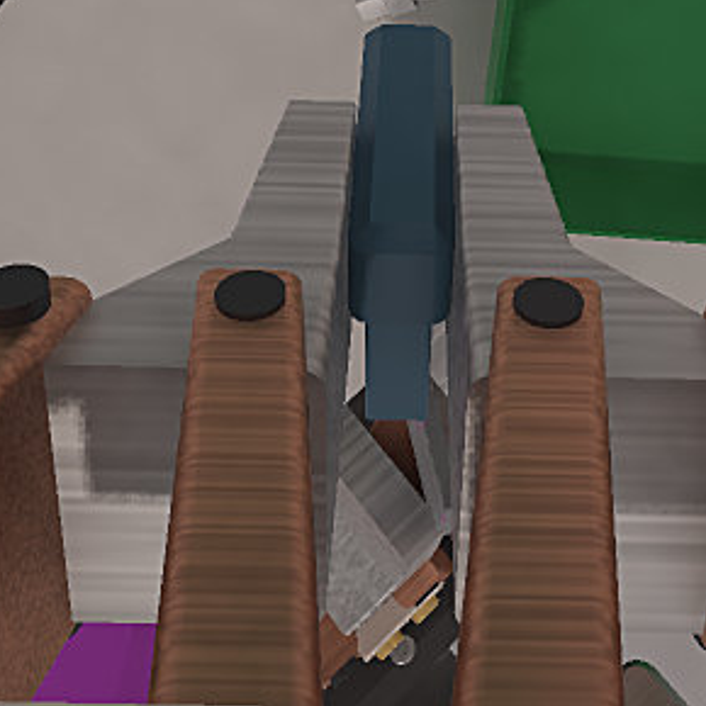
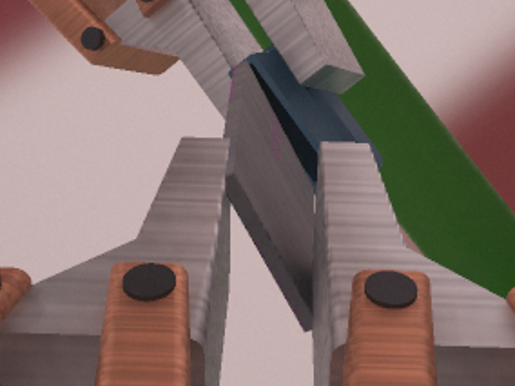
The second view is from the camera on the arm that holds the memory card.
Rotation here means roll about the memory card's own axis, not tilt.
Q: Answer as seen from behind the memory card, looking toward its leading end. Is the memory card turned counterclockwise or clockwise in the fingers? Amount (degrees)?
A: Counterclockwise, 27°
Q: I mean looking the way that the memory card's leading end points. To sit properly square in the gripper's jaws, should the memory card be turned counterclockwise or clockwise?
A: Clockwise
